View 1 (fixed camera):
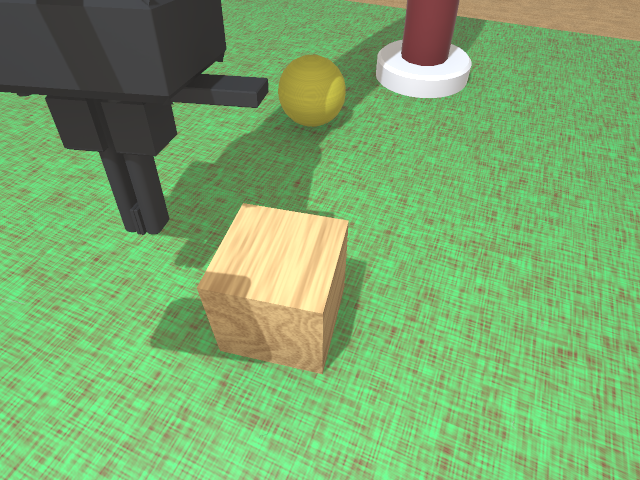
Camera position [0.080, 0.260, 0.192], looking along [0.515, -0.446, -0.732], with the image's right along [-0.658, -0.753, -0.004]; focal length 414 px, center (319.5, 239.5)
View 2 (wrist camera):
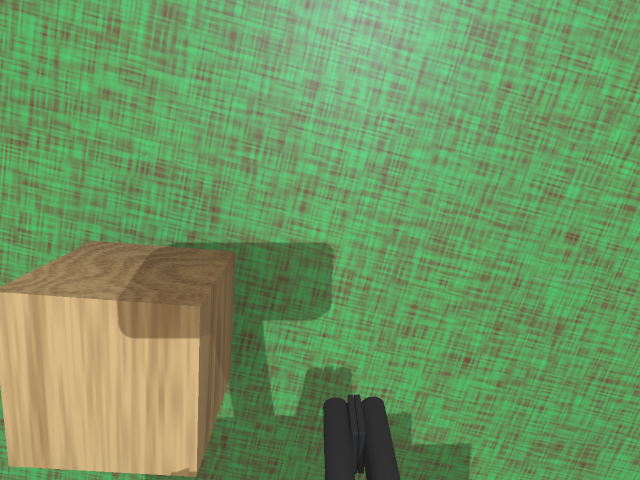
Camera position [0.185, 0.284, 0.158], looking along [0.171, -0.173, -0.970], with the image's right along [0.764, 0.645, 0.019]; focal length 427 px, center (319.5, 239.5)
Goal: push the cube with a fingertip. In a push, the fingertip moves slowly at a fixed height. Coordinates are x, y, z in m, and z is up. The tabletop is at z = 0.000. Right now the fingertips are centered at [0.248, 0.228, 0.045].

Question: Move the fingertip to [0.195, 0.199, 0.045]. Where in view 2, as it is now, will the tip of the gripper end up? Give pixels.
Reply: [155, 381]

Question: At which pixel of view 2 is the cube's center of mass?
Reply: [138, 343]

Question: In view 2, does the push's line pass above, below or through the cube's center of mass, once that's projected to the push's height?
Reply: Through it

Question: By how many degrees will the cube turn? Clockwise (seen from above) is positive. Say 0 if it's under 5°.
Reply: 0

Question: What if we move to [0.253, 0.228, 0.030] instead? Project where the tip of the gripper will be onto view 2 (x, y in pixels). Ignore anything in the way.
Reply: [361, 395]

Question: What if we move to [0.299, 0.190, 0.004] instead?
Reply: [373, 478]

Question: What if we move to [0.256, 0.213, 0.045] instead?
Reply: [340, 459]
